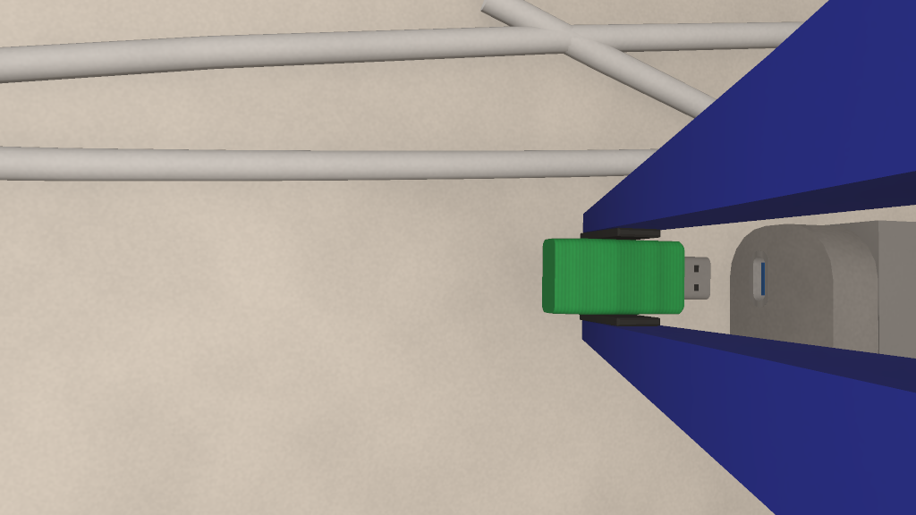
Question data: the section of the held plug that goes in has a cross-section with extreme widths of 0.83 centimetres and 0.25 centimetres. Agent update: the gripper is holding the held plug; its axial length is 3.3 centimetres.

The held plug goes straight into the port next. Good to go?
Yes. It's lined up and straight, so slide it straight in.
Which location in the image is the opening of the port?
(759, 278)
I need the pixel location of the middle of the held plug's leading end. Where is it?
(707, 278)
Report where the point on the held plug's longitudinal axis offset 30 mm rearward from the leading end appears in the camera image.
(565, 276)
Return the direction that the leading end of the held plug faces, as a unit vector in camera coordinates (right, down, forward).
[0.97, 0.02, 0.25]
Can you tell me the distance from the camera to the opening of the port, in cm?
13.6 cm
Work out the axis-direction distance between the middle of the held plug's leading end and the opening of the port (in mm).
12.3 mm
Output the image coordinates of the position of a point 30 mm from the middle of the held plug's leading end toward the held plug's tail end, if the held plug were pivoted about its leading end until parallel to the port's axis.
(565, 276)
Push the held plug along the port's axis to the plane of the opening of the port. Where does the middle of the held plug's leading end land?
(759, 279)
